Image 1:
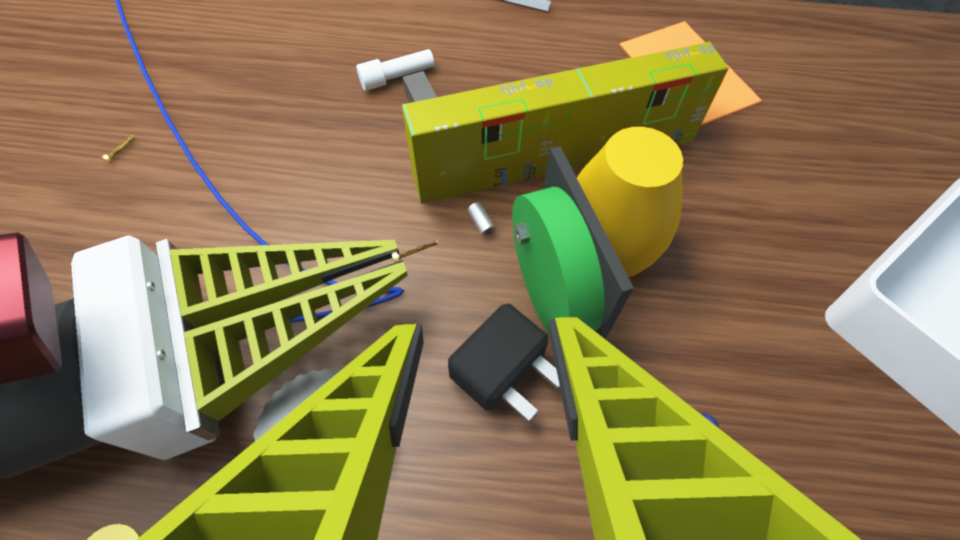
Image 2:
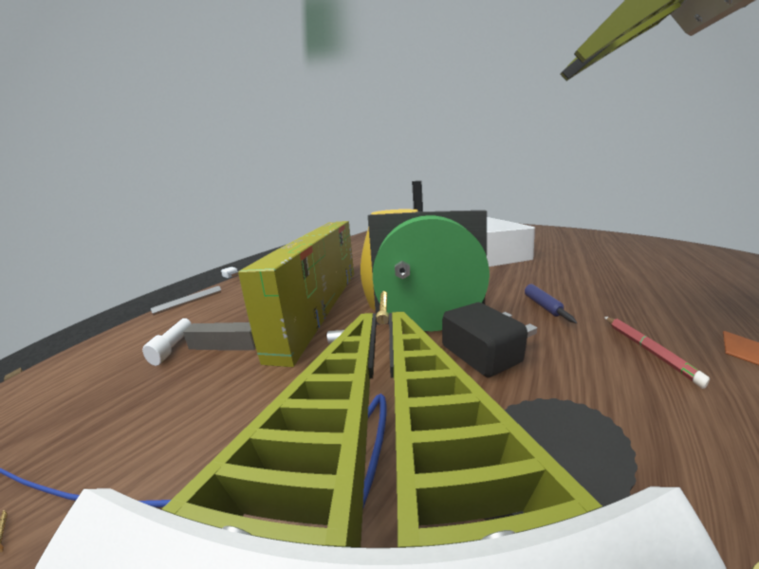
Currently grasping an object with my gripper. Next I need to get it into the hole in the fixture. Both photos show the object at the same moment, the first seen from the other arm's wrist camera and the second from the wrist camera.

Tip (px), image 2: (384, 294)

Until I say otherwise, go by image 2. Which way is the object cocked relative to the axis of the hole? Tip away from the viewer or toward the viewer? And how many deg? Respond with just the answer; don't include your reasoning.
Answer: Toward, 7 degrees

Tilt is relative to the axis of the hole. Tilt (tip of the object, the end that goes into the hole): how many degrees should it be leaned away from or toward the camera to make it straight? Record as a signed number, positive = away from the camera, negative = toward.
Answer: 7°
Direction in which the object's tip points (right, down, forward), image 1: [0.93, -0.36, 0.06]
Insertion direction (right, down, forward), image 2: [0.09, -0.33, 0.94]
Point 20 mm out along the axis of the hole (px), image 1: (479, 245)

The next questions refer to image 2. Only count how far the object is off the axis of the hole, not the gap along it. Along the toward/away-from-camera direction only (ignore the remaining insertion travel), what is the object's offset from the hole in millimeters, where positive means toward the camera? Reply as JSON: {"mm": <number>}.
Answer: {"mm": -1}

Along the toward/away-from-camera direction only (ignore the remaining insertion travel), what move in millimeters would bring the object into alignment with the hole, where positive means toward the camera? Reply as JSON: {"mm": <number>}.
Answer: {"mm": 1}
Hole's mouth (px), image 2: (402, 270)

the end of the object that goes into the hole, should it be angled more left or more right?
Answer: right

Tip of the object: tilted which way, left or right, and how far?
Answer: 3° to the left

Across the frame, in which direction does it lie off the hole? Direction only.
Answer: left

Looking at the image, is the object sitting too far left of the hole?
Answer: Yes
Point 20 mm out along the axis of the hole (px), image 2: (401, 281)
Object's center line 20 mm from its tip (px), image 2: (382, 316)
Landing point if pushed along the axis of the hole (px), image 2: (389, 271)
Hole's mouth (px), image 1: (517, 234)
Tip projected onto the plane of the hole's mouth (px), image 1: (512, 221)
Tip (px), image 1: (437, 242)

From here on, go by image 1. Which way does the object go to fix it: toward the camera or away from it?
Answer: Toward the camera, 4 mm.

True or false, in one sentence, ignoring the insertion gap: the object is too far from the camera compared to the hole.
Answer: True, it is too far from the camera.

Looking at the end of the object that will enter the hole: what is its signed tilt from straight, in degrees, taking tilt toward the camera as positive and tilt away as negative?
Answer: 6°

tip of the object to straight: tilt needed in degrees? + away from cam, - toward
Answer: +6°
